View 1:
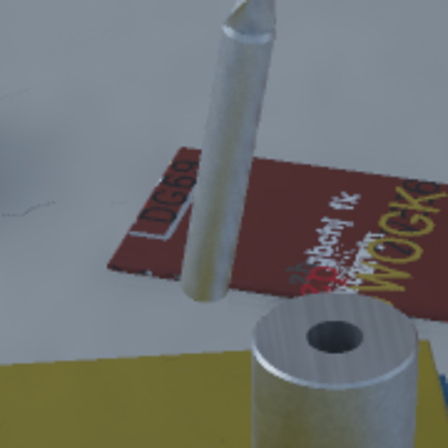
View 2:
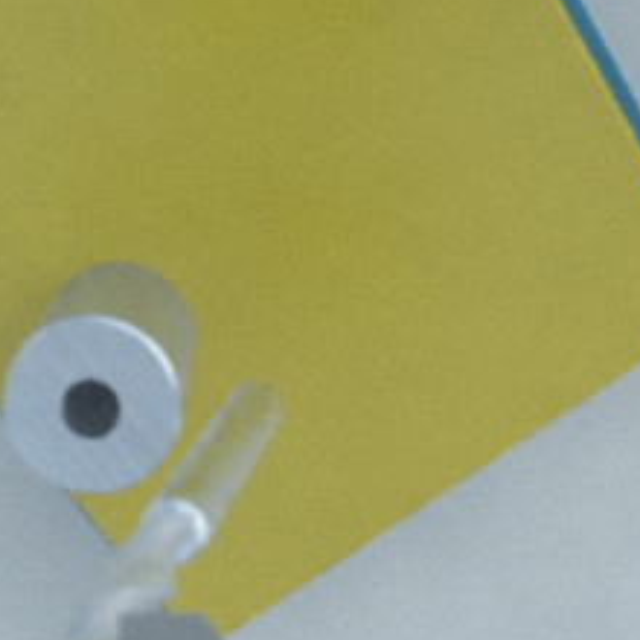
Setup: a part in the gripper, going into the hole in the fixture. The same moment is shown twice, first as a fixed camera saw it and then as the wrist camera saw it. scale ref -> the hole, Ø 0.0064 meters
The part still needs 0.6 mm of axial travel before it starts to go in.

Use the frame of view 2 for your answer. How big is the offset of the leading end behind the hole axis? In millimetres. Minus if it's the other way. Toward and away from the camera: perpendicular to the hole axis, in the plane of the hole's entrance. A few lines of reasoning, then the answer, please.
View 2: leading end at (256, 406), hole at (90, 409)
View 1: leading end at (203, 290), hole at (334, 336)
Let g be the gap along the axis, d the offset away from view 2's camera, and s the offset to the right in view 2
s ≈ 16.6 mm
In view 2 it looks -7.0 mm out along the axis: 0.3 g + 0.93 d - 0.19 s = -7.0
In view 1 it looks 5.1 mm out along the axis: 0.82 g + 0.42 d + 0.39 s = 5.1
Solving: g = 0.5 mm, d = -4.3 mm
Answer: -4.3

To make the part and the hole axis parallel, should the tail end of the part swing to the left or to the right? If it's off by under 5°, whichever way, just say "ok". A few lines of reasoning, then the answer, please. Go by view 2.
Leading end at (256, 406)
50 mm back along its center line: (121, 610)
If it were straight, that would be at (249, 614)
The difference has a component of 124.5 px to the left
At about 14.29 px/mm, that's 124.5 / 14.29 = 8.7 mm
Its tail end leans asin(8.7 / 50) = 10° that way, so its leading end points to the right
Answer: Right

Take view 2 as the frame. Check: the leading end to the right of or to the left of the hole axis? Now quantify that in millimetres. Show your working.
Leading end at (256, 406), hole at (90, 409)
Gap along the axis ≈ 0.6 mm
Pushed straight in, it lands at (256, 405)
Its miss has a component of 160.4 px to the right
Scale that way ≈ 9.67 px/mm
Offset = 160.4 / 9.67 = 16.6 mm
Answer: 16.6 mm right

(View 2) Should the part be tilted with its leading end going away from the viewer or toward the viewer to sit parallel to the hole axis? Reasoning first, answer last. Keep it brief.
If it were straight, the part would be seen about 16° from end-on
It's seen about 19° from end-on
Its tail end leans 19 - 16 = 3° away from the viewer, so its leading end points toward the viewer
Answer: Away
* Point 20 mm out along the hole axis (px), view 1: (337, 181)
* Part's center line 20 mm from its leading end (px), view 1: (228, 147)
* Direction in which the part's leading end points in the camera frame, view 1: [-0.12, 0.70, 0.70]
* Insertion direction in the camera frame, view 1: [0.03, 0.77, 0.63]
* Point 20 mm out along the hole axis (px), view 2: (64, 473)
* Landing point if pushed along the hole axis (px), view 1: (203, 294)

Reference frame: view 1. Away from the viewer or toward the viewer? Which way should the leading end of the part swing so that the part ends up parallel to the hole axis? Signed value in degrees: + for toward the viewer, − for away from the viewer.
5
